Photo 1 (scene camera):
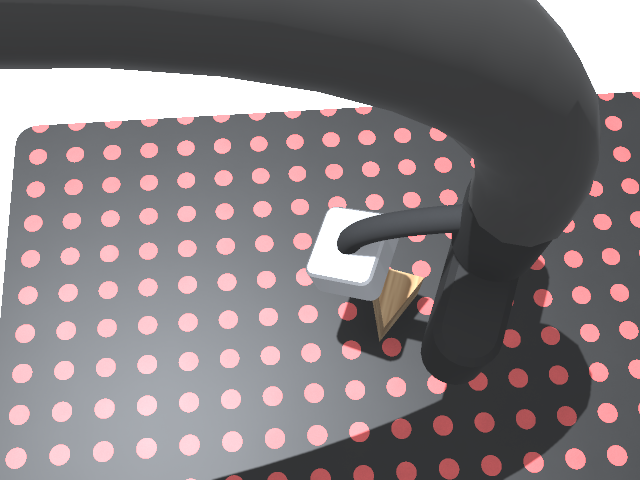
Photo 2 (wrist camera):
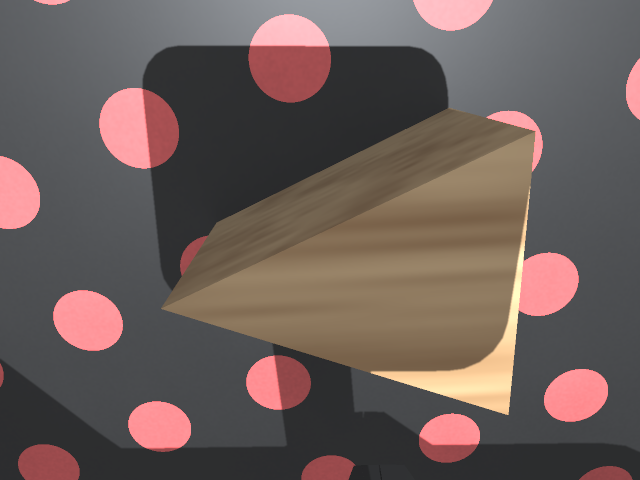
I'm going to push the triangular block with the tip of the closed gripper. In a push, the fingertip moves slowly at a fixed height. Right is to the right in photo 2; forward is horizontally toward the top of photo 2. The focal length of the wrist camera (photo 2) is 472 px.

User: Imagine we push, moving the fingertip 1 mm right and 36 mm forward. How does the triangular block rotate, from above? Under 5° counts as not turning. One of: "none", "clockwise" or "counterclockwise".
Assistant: counterclockwise

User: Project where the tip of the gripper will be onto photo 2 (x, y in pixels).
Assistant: (397, 278)

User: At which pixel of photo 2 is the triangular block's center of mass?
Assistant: (381, 245)

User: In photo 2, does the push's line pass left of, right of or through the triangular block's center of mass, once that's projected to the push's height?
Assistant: Right of it
